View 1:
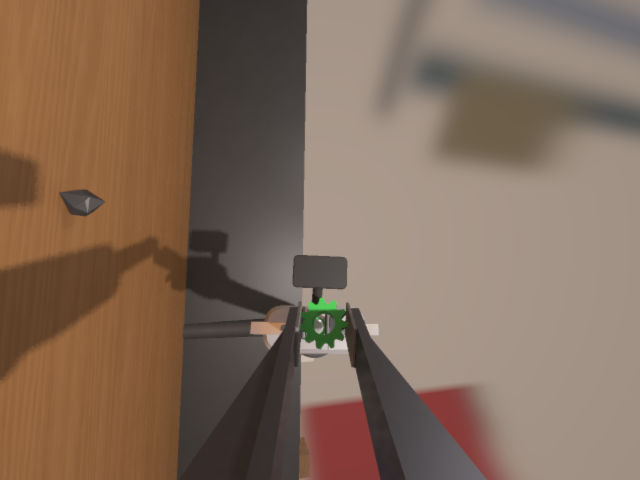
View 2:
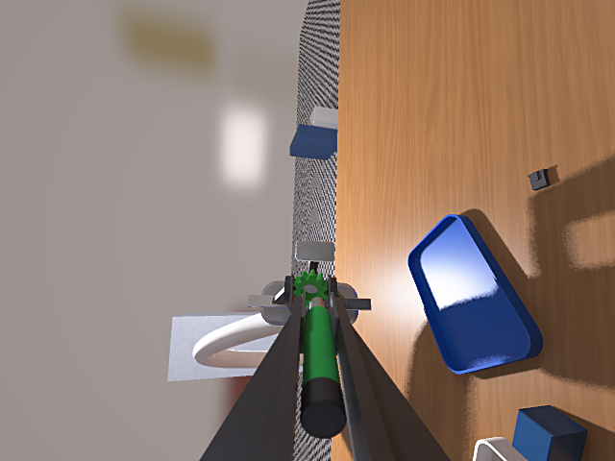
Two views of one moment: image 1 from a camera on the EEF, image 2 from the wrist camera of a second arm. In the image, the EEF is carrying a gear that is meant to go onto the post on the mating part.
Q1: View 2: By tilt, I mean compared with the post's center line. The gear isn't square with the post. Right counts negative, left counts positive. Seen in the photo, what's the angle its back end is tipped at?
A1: -6°
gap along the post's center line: 16 mm
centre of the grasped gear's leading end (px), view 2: [309, 292]
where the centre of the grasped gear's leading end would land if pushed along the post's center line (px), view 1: [323, 326]
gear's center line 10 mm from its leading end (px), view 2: [311, 286]
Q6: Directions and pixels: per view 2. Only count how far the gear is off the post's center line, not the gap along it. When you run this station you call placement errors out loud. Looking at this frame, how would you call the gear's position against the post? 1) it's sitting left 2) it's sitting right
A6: 1
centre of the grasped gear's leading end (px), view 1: [324, 325]
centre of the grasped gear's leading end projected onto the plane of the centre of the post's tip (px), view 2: [309, 302]
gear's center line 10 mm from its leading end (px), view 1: [323, 322]
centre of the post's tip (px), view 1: [316, 326]
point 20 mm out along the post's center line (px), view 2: [316, 290]
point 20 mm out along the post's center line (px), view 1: [316, 324]
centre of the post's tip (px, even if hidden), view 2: [316, 303]
